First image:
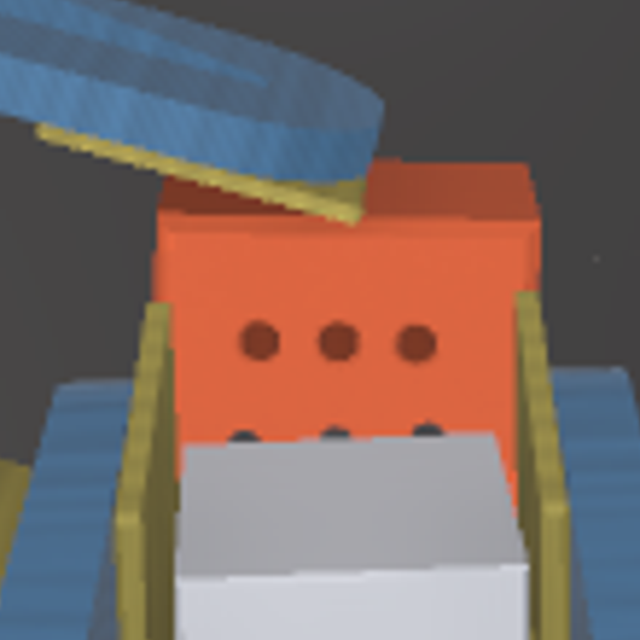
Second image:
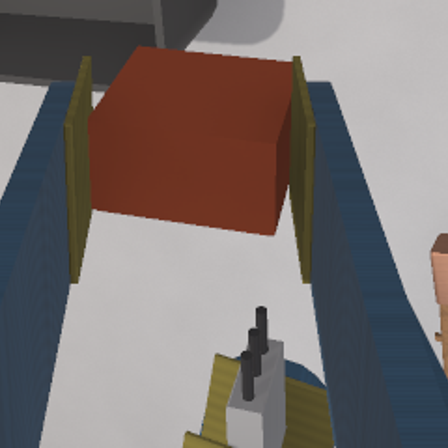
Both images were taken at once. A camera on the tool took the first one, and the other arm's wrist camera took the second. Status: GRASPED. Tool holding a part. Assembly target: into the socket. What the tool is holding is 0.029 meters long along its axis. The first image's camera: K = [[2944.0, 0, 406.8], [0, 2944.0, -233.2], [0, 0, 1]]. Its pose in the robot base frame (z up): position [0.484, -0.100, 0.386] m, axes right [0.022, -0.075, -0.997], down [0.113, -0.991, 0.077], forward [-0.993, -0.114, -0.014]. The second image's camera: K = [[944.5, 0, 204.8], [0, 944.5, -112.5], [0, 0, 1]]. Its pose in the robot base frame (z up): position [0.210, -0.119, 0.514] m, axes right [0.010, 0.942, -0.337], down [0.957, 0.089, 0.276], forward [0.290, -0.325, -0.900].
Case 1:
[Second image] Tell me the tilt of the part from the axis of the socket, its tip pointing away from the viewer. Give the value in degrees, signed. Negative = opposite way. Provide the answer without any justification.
-1
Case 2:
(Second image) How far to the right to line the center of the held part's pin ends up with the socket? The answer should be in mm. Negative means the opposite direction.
-2.9
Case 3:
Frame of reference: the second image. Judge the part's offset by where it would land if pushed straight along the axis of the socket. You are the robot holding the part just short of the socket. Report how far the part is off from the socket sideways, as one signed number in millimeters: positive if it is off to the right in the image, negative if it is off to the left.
+2.9 mm
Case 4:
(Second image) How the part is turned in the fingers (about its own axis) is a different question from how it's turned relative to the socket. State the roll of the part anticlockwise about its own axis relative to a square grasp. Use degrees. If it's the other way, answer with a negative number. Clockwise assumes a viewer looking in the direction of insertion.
0
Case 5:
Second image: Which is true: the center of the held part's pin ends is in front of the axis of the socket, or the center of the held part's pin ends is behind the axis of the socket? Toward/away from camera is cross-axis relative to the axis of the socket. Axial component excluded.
In front
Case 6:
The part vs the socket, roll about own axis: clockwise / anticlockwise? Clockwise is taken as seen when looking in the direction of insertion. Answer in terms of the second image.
Anticlockwise
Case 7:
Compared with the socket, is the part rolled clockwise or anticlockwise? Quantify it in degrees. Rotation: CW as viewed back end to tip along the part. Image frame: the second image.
Anticlockwise, 3 degrees
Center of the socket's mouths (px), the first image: (338, 344)
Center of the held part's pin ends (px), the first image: (336, 443)
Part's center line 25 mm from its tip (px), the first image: (351, 608)
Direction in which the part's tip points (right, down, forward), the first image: [-0.05, -0.08, 1.00]
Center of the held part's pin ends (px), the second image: (254, 331)
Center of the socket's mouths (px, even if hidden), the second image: (236, 186)
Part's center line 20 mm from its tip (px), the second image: (257, 425)
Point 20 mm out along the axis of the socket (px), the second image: (236, 291)
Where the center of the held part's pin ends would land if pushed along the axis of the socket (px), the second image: (255, 189)
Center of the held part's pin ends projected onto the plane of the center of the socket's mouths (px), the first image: (337, 299)
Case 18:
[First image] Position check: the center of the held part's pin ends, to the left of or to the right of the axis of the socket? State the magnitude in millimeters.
Left, 0.1 mm
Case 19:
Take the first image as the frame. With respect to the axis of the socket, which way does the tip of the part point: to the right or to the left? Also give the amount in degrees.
Left, 2 degrees
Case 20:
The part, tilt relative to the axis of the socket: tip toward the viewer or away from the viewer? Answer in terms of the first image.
Away
